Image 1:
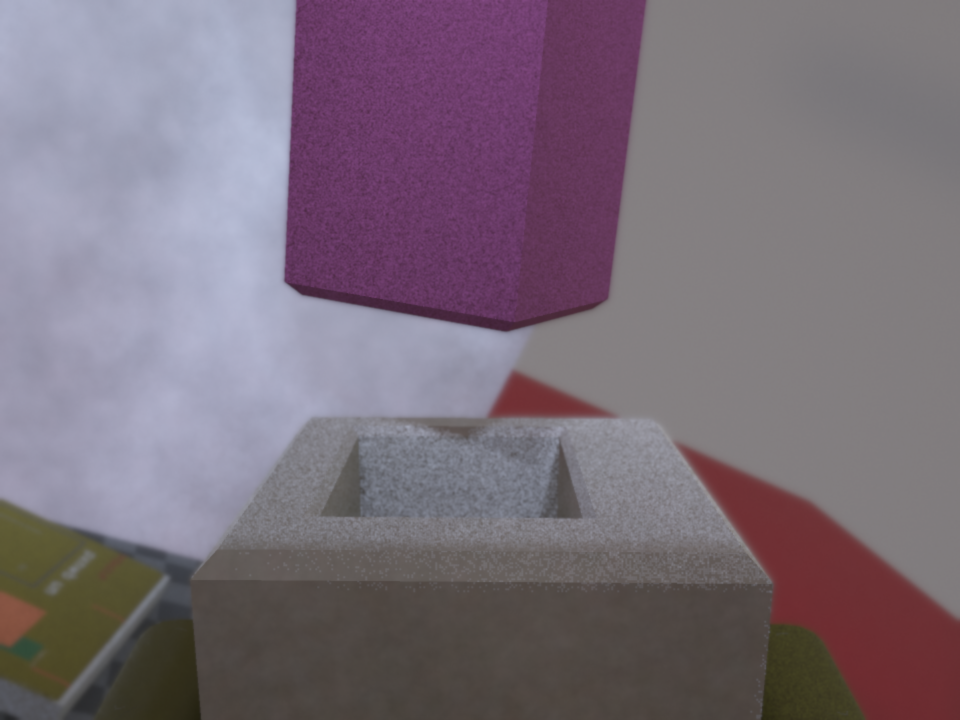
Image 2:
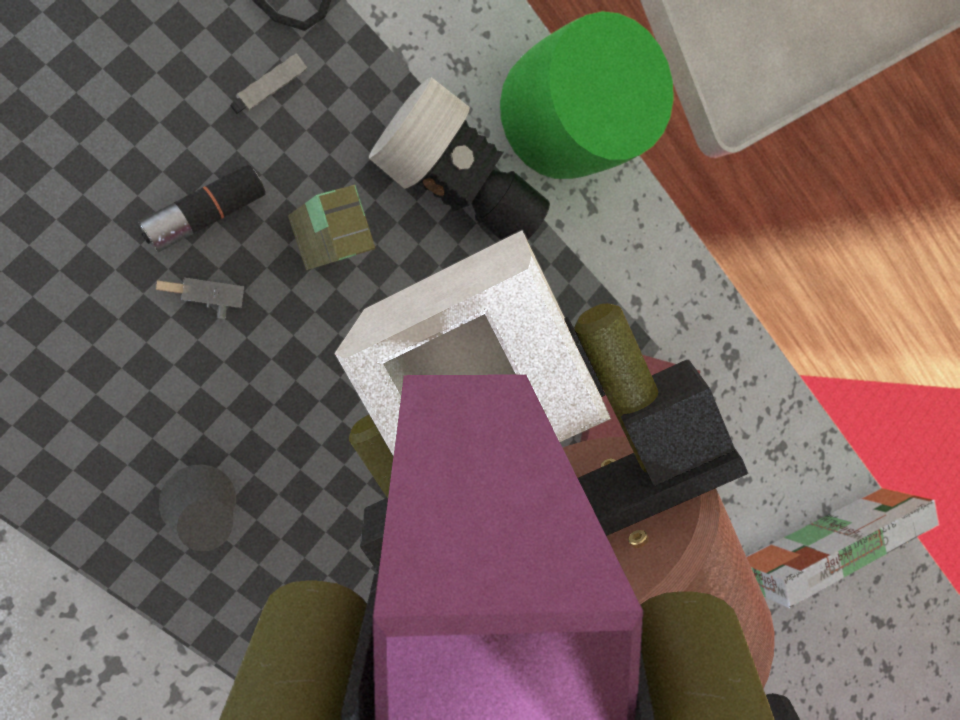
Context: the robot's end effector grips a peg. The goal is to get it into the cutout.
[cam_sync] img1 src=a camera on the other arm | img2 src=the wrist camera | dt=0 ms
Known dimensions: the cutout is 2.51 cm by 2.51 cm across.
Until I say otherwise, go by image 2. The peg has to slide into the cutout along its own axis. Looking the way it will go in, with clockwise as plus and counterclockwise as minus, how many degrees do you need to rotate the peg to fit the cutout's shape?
-27°
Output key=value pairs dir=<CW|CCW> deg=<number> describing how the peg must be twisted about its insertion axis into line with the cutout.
dir=CCW deg=27
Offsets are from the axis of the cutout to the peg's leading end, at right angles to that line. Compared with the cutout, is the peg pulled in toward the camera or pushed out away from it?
Pushed out
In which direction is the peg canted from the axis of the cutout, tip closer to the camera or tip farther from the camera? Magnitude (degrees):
Farther, 4 degrees
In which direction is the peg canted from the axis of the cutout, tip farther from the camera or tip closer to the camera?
Farther
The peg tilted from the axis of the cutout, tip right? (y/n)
No
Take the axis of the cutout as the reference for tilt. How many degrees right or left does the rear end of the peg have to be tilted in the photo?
4° left.
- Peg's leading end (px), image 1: (456, 303)
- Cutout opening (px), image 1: (455, 464)
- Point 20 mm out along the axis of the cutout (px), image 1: (454, 282)
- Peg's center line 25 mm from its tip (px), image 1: (479, 39)
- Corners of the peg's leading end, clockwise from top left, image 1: (301, 295), (421, 282), (593, 309), (506, 332)
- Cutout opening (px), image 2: (459, 389)
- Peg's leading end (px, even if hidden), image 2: (464, 431)
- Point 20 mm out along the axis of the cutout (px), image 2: (456, 421)
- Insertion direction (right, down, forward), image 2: [0.01, -0.27, 0.96]
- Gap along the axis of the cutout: 18 mm
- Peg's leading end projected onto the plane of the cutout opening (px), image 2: (466, 400)
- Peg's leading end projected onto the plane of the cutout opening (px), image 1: (456, 475)
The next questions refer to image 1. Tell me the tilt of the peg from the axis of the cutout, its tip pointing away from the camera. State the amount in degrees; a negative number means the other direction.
-1
